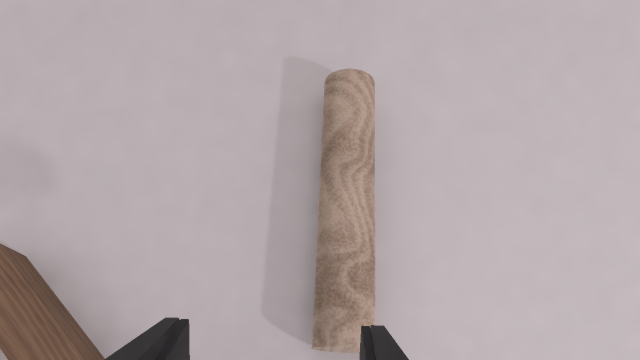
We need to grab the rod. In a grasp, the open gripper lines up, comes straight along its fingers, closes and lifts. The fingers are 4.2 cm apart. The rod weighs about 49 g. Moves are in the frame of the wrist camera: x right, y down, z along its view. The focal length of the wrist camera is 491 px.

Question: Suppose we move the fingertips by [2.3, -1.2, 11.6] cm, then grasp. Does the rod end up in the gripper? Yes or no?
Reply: Yes

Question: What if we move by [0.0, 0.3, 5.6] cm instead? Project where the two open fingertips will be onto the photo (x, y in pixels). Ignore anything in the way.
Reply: [231, 298] and [347, 302]
